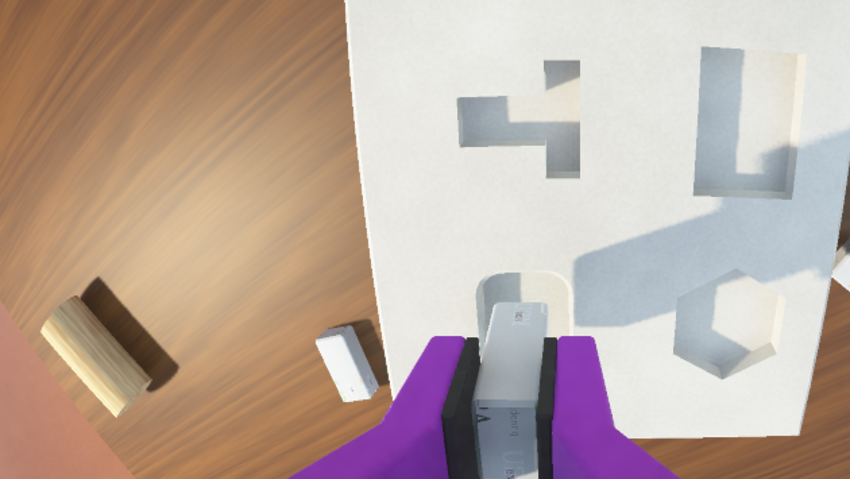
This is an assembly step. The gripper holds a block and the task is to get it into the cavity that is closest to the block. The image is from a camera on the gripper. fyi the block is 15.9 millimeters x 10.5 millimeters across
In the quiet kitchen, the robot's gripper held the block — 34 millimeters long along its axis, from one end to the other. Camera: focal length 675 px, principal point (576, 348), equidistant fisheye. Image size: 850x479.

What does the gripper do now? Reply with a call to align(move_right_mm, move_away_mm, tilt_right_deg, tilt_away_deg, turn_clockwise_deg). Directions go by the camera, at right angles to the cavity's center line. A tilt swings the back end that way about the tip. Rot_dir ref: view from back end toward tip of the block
align(0.3, 2.1, 0, 0, 0)
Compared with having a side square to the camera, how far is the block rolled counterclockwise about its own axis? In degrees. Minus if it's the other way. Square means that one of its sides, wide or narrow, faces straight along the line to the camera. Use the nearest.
9.1
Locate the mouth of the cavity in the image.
(525, 326)
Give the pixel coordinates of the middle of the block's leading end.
(522, 336)
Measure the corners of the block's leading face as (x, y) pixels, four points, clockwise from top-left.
(498, 304), (544, 304), (546, 367), (502, 367)
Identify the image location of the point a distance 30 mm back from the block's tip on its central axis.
(510, 430)
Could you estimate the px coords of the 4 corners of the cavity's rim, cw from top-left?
(478, 275), (568, 274), (569, 374), (486, 373)
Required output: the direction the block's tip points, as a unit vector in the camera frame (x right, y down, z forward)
[0.00, -0.51, 0.86]
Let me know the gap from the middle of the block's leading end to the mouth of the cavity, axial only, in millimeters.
8.2 mm
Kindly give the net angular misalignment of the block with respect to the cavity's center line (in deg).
0.0°
